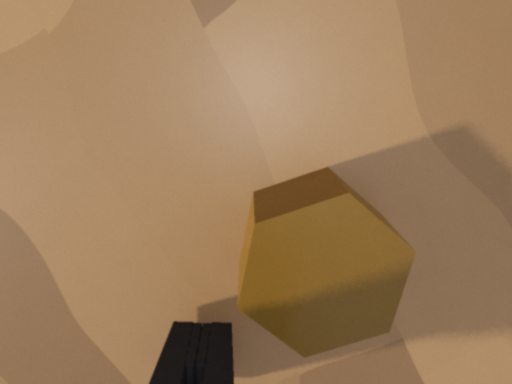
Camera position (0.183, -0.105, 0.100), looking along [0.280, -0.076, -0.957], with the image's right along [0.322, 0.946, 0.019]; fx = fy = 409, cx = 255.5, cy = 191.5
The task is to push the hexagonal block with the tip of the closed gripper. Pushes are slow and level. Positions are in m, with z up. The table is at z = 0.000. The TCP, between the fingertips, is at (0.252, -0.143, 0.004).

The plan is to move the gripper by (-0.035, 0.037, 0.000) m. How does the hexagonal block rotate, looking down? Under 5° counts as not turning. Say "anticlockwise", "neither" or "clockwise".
clockwise
